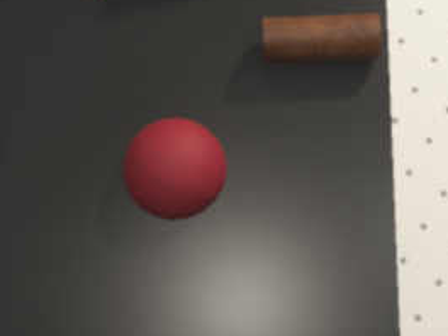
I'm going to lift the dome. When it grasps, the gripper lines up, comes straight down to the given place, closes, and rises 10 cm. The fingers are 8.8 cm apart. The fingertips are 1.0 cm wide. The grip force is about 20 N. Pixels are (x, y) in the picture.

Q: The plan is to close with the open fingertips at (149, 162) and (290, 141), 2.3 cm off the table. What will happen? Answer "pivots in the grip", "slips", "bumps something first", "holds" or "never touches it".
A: bumps something first
